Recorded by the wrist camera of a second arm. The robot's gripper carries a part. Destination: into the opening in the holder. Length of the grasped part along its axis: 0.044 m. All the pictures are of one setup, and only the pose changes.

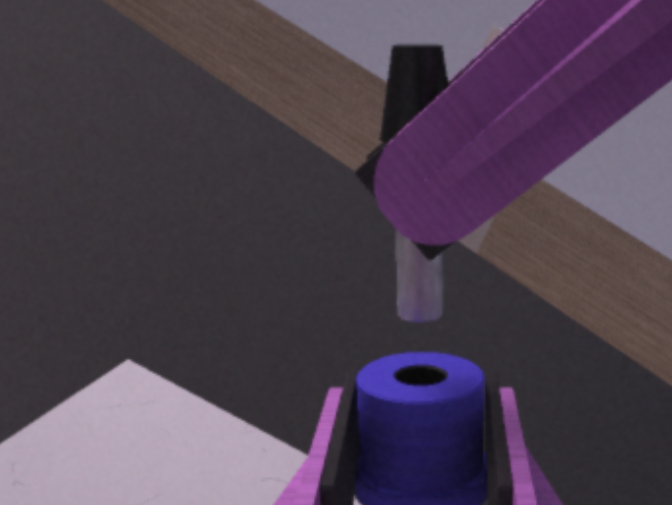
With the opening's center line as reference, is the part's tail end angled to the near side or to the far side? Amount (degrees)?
0°

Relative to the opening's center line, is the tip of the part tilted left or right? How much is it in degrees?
0°

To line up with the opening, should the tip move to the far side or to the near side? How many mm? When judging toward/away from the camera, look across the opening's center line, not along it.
0.0 mm
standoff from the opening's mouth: 11.6 mm

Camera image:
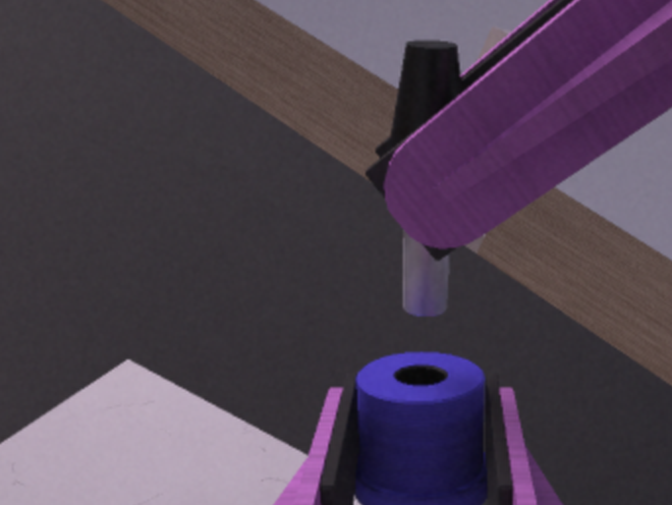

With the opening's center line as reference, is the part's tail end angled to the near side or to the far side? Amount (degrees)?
6° to the near side

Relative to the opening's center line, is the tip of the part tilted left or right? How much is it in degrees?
2° left

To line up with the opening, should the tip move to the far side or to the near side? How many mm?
2.3 mm to the near side
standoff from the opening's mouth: 12.2 mm

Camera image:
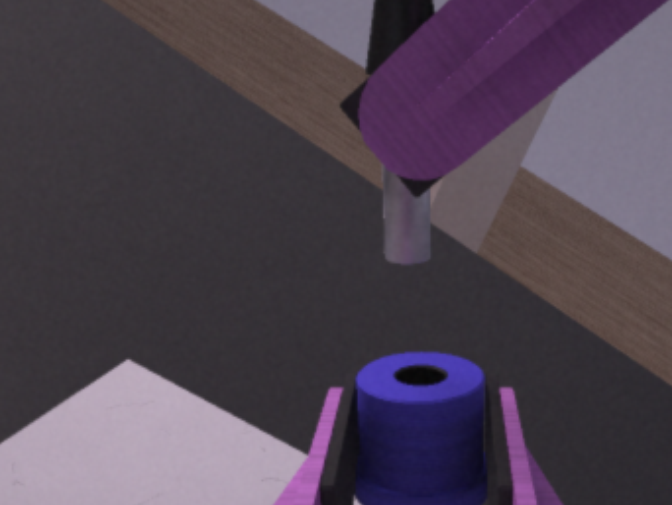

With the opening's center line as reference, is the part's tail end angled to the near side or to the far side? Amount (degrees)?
0°

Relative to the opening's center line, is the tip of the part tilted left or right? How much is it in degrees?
0°

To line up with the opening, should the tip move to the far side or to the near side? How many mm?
1.2 mm to the near side
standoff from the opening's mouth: 21.6 mm

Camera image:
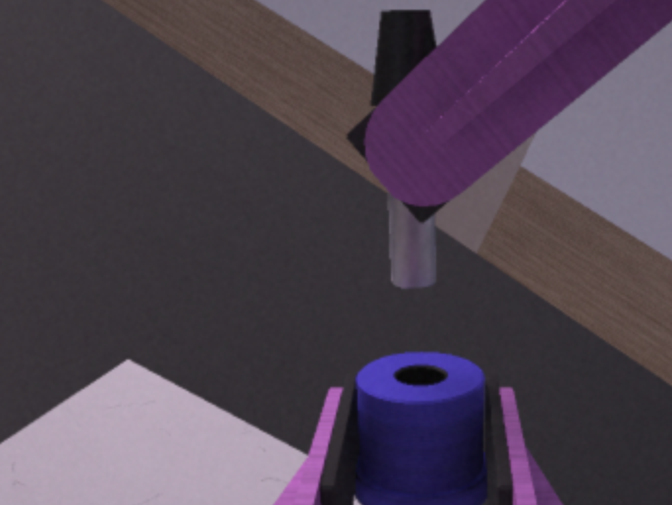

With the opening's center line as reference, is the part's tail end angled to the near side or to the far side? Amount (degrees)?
2° to the far side

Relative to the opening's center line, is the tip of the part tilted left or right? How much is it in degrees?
1° right

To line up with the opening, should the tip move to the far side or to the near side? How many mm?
3.3 mm to the near side
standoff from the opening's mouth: 16.6 mm

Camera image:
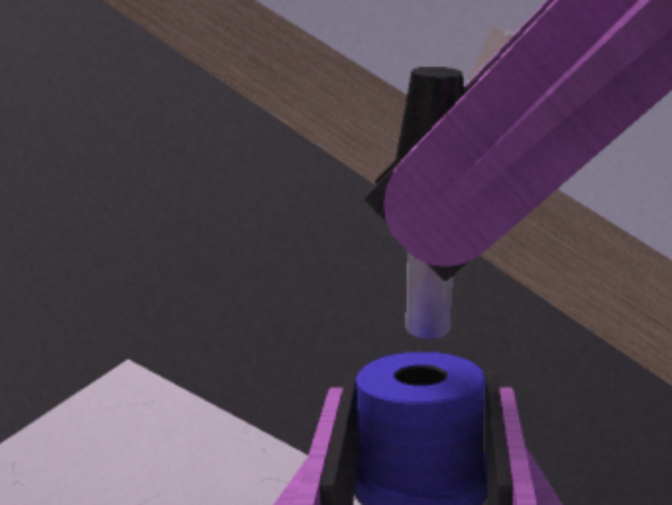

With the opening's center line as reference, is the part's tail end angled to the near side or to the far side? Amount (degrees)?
7° to the near side

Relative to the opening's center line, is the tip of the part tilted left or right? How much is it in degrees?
2° left

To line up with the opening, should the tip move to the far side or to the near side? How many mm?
1.4 mm to the near side
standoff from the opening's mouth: 8.4 mm

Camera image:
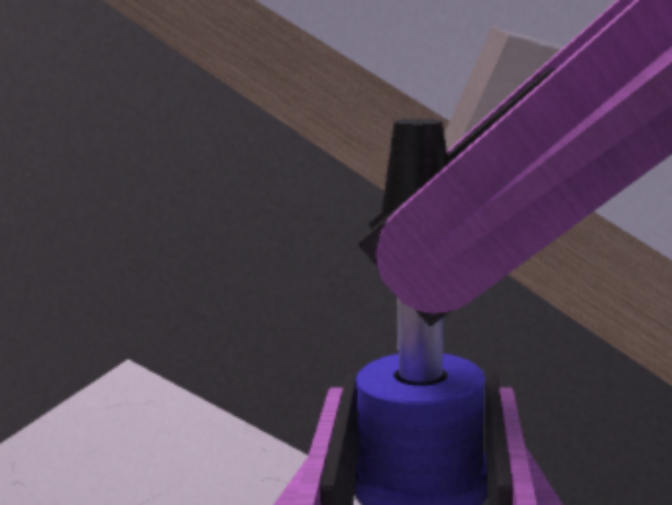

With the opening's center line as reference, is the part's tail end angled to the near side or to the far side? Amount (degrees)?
0°

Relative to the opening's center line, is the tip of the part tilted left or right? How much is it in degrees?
0°

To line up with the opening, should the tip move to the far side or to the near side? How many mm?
0.1 mm to the near side
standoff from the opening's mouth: 0.2 mm

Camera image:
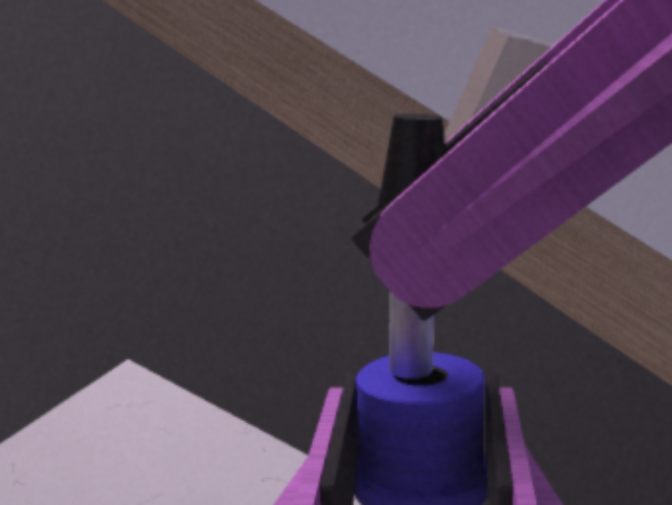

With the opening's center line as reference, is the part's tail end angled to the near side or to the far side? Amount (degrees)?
0°

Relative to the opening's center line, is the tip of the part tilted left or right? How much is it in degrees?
2° left

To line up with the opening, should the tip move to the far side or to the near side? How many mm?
0.1 mm to the far side
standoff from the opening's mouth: 1.0 mm

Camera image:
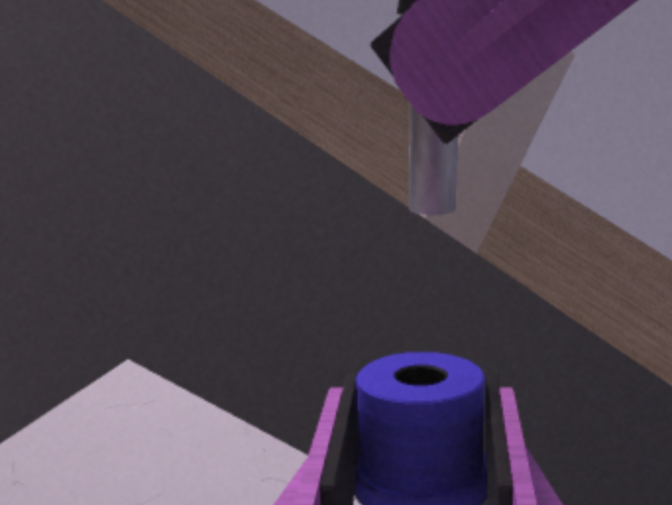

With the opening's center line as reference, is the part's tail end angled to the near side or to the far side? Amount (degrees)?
0°

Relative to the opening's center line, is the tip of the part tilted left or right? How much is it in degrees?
2° left

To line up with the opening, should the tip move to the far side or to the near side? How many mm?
0.7 mm to the near side
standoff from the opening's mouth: 30.1 mm
